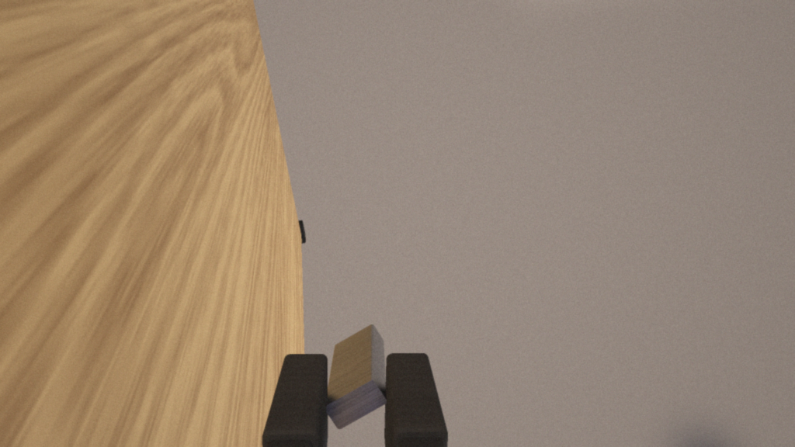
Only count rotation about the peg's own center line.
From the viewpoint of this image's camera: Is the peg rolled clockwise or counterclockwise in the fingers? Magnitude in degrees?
31.6° counterclockwise

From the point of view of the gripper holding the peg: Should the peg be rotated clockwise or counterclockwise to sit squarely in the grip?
clockwise
